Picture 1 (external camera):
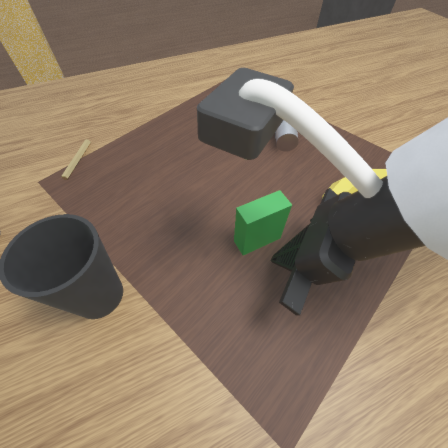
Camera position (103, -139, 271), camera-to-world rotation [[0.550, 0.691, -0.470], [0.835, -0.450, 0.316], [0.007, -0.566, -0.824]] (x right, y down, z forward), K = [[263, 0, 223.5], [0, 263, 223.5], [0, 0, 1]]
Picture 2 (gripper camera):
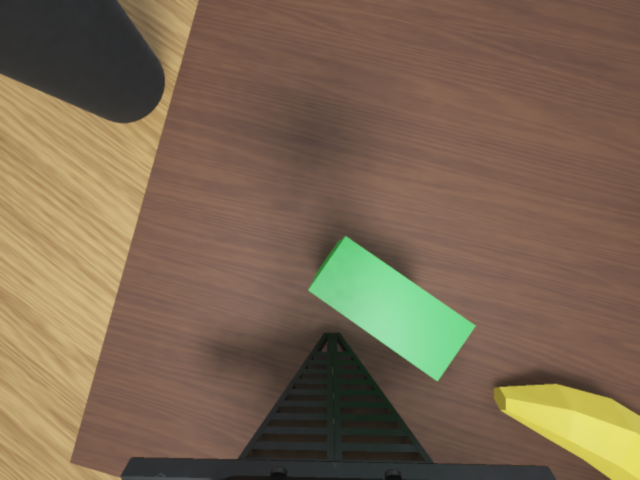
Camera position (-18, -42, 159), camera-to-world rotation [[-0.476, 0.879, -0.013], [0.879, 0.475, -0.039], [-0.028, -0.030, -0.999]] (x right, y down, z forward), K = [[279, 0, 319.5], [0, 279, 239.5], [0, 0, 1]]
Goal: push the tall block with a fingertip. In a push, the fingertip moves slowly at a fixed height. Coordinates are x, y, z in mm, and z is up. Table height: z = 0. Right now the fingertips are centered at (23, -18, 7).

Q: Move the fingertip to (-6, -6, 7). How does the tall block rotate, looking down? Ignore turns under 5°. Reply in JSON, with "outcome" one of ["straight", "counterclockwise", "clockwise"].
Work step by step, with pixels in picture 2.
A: The push goes from (332, 335) to (376, 299).
In picture 2, it goes mostly right.
The center of mass is at (374, 292). Projected to the push's height, it's at (366, 285).
The push's line passes below the center of mass.
Pushing right, below the center of mass, turns it counterclockwise.
Answer: {"outcome": "counterclockwise"}

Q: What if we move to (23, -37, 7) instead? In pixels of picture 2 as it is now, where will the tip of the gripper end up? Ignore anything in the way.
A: (301, 318)
